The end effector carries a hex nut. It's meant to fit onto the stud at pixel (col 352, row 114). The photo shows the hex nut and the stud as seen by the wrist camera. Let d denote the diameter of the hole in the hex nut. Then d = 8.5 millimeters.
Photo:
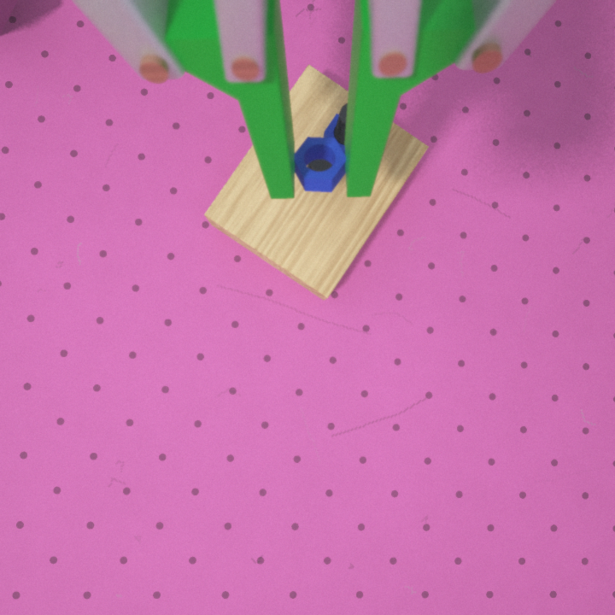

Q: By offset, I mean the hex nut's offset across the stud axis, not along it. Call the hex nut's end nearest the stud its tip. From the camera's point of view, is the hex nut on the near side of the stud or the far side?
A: The near side.
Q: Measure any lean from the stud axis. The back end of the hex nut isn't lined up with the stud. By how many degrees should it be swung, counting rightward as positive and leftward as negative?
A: +9°
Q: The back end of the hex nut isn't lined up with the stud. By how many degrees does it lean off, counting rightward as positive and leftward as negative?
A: -9°
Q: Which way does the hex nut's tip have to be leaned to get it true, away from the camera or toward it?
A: Away
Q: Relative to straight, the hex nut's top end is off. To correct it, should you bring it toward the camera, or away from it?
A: toward
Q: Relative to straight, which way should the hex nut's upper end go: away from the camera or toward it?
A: Its upper end should go toward the camera.
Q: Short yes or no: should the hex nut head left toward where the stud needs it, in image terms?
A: No
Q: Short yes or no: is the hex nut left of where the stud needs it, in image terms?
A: Yes
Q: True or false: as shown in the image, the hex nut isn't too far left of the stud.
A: False
